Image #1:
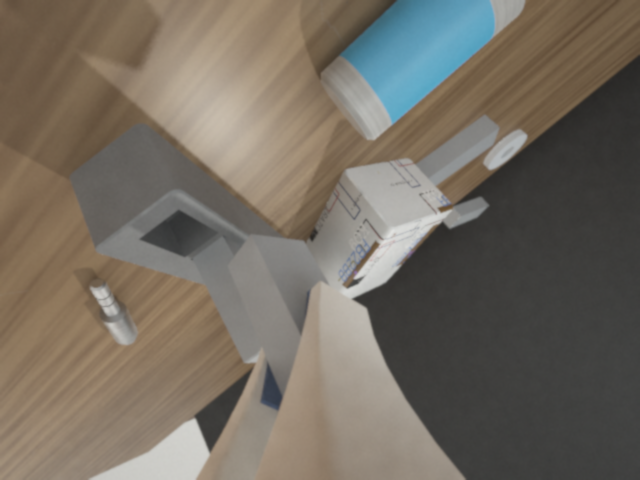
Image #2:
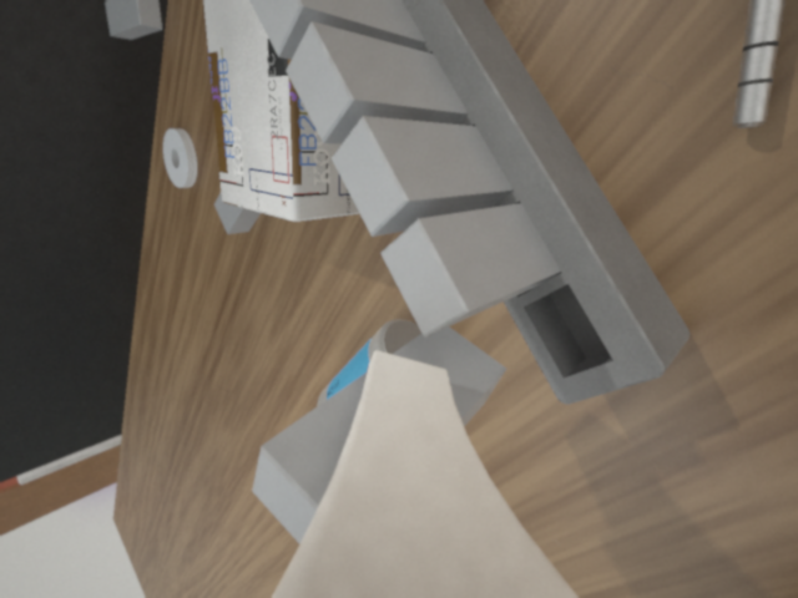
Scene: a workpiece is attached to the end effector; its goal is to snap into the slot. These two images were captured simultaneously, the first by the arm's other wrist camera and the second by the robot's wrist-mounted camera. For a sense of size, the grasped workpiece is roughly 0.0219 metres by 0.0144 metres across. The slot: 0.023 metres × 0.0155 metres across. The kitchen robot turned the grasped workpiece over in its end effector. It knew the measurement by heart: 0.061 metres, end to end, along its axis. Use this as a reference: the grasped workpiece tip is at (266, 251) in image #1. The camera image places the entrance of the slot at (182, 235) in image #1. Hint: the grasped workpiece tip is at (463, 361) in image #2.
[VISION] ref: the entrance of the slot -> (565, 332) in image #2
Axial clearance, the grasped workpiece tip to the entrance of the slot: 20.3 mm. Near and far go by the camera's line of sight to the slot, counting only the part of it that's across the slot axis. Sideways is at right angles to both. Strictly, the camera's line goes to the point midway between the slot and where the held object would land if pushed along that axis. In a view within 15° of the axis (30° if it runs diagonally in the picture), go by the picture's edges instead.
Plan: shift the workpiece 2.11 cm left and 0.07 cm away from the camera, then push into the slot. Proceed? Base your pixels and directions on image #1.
Not yet. Swing the workpiece's tail end 4.4° right and 6.6° away from the camera, pivoting on its tip. Twist it 27.0° clockwise, as seen from its tail end. Then make that move, and push it straight in.

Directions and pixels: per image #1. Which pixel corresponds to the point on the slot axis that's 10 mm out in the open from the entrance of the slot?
(193, 259)

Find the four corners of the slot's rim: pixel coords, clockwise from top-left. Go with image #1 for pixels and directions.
(138, 239), (178, 209), (218, 232), (185, 257)

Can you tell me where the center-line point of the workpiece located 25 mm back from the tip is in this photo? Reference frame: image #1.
(299, 316)

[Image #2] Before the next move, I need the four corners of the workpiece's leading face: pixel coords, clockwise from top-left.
(442, 322), (505, 367), (484, 400), (426, 355)

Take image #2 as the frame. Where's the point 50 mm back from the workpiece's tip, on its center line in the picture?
(339, 473)

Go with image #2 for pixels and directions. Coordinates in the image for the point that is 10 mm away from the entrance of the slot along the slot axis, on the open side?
(550, 343)

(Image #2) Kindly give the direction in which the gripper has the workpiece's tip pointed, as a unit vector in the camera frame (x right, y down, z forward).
[0.59, -0.33, 0.74]

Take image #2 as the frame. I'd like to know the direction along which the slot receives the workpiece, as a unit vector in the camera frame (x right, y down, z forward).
[0.67, -0.23, 0.70]

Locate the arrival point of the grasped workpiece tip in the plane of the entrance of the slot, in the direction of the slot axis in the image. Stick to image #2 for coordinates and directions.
(500, 339)

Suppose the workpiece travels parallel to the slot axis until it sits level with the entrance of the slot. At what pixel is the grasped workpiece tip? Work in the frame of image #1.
(239, 206)
